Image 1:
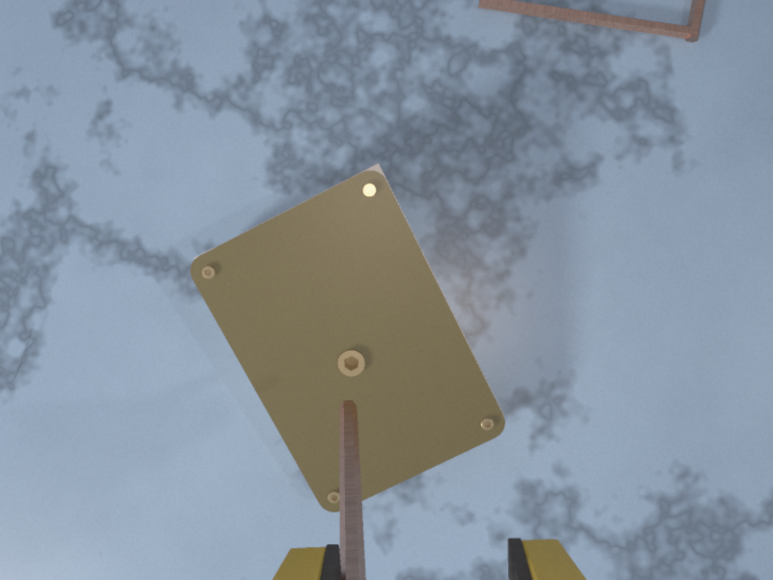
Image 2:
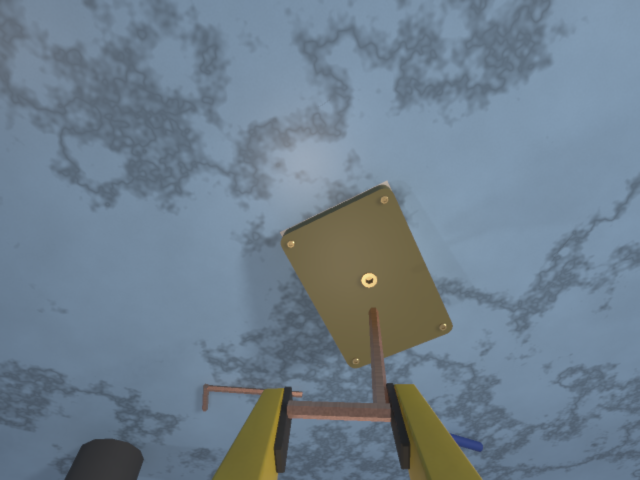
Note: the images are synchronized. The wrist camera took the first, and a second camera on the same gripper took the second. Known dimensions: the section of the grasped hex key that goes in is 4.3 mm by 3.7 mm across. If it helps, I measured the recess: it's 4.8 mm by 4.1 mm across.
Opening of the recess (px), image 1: [351, 363]
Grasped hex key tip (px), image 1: [348, 406]
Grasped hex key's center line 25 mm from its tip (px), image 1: [349, 463]
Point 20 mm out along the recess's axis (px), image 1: [347, 385]
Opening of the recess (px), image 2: [369, 280]
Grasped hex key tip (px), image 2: [373, 311]
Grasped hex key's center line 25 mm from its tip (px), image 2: [375, 336]
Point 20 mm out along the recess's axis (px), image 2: [372, 297]
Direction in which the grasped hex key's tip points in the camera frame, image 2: [0.11, -0.18, 0.98]
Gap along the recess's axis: 34.5 mm
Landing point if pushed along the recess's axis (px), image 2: [367, 279]
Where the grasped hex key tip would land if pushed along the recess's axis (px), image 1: [354, 365]

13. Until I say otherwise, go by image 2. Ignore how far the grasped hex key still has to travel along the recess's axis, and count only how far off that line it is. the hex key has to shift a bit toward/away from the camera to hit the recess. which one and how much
away, 0.8 mm

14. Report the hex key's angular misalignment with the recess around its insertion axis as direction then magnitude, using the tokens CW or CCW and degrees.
CW 24

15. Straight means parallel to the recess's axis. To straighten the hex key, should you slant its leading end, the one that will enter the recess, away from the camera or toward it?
toward

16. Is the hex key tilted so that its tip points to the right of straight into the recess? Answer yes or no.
yes

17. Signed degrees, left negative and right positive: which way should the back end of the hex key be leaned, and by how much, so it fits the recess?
+2°

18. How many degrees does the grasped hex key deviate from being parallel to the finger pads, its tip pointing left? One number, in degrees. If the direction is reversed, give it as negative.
-5

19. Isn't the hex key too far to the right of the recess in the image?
No
